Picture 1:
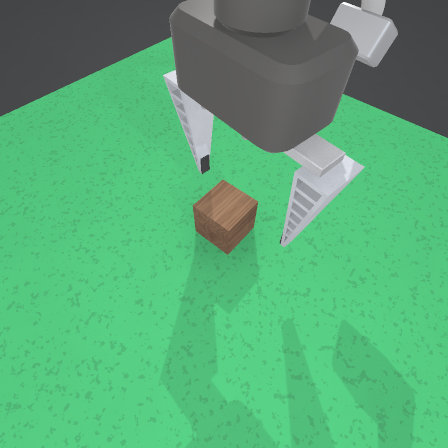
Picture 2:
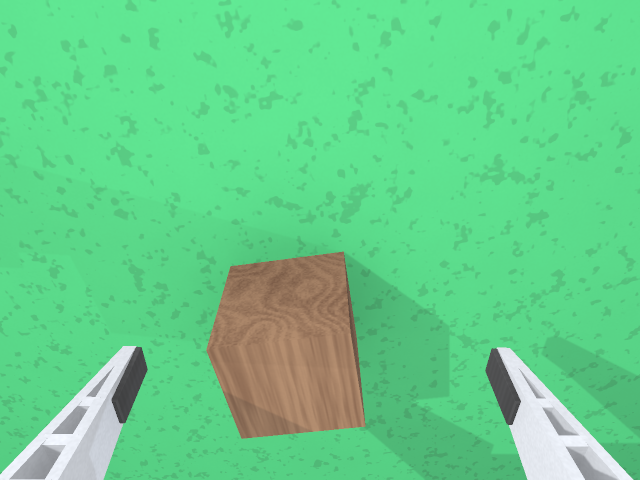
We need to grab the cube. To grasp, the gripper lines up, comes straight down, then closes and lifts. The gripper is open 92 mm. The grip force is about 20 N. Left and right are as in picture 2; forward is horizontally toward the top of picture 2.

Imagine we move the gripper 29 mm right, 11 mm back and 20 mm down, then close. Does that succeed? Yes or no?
No
